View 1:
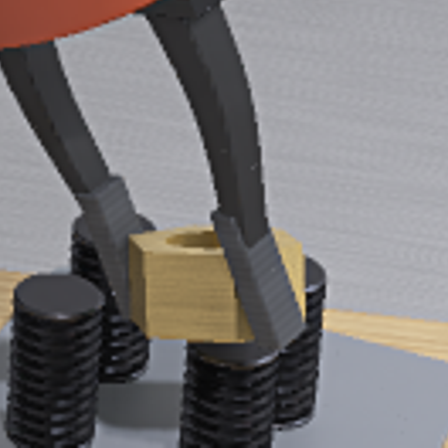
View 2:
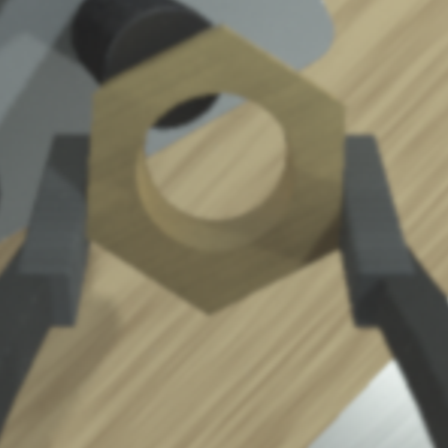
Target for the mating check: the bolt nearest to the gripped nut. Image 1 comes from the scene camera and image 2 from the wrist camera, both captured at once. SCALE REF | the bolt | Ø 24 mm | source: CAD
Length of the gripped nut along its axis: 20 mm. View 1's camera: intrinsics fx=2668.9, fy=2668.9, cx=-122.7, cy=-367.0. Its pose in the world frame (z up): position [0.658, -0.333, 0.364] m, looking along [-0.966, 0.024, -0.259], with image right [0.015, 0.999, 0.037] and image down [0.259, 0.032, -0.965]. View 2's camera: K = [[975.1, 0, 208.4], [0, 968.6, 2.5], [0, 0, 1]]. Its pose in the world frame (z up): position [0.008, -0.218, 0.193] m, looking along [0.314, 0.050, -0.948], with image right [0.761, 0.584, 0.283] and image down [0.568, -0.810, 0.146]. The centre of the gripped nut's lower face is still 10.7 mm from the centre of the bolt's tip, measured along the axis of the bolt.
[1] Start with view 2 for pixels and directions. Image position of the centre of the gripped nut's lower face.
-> [215, 150]

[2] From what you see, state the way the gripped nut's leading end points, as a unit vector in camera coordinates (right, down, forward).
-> [0.01, -0.01, 1.00]

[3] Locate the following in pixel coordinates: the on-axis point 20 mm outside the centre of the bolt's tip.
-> [199, 95]

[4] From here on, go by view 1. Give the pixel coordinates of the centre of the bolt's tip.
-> [233, 339]

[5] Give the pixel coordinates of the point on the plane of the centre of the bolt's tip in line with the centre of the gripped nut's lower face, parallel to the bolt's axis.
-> [214, 363]

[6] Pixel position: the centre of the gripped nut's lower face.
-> [217, 324]

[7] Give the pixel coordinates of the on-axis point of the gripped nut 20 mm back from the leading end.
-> [214, 241]

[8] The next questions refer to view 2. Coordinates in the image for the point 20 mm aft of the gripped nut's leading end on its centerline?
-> [215, 171]

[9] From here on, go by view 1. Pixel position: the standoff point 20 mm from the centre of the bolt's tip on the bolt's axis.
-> [239, 266]

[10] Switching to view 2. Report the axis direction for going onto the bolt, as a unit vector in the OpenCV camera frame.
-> [-0.28, -0.15, 0.95]

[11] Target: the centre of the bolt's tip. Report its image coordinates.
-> [168, 69]

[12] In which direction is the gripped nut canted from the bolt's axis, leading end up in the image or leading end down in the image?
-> down

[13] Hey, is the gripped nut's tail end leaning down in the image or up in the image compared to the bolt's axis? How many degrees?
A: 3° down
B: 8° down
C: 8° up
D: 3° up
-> C

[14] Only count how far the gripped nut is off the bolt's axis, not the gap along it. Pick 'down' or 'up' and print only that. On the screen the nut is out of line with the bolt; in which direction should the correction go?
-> up

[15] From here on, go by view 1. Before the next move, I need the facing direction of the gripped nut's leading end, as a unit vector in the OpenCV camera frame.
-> [0.03, 1.00, -0.05]

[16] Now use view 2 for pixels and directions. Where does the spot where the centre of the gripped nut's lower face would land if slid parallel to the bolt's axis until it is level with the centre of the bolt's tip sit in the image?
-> [198, 133]
